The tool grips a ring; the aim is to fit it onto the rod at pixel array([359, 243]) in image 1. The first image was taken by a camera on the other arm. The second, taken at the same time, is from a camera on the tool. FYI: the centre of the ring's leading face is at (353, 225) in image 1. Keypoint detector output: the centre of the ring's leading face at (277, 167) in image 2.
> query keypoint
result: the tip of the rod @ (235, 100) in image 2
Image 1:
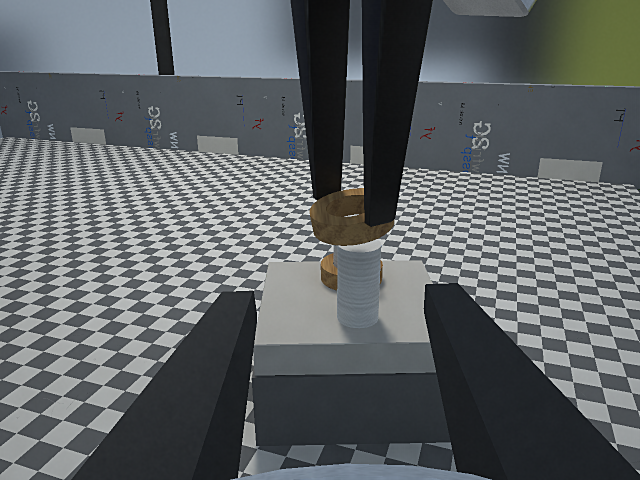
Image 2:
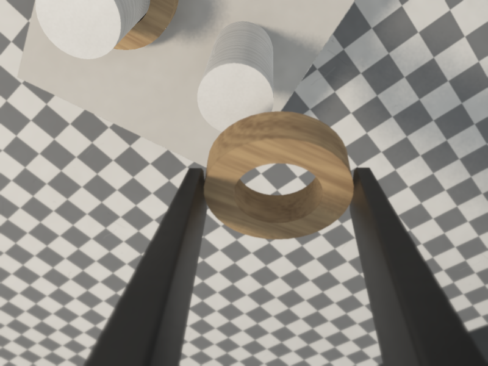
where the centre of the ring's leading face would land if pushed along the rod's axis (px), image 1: (353, 257)
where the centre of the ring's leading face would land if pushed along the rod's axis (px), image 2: (276, 138)
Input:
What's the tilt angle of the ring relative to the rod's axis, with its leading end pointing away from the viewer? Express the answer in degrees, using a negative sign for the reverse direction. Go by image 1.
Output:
7
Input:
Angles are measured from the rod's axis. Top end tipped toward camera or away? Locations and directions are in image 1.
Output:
toward
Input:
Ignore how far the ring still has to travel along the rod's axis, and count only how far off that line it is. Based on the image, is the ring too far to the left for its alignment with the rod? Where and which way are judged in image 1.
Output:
Yes
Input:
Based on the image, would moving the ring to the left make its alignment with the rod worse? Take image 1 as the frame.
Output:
Yes
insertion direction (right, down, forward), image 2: [0.05, -0.59, 0.81]
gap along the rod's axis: 16 mm
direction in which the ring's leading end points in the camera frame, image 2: [0.04, -0.73, 0.68]
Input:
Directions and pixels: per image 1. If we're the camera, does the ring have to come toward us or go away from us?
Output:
away from us
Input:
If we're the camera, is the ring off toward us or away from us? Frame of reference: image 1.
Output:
toward us
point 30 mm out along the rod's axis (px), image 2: (226, 153)
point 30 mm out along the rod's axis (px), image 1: (360, 188)
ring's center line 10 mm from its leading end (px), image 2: (277, 193)
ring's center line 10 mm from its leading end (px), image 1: (350, 206)
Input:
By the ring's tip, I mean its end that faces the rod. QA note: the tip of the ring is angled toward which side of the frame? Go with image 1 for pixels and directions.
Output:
Right
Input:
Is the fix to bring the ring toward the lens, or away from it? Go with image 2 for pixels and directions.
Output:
Toward the lens, 12 mm.
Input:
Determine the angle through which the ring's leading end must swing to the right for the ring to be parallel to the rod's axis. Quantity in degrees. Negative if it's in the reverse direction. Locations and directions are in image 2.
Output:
1
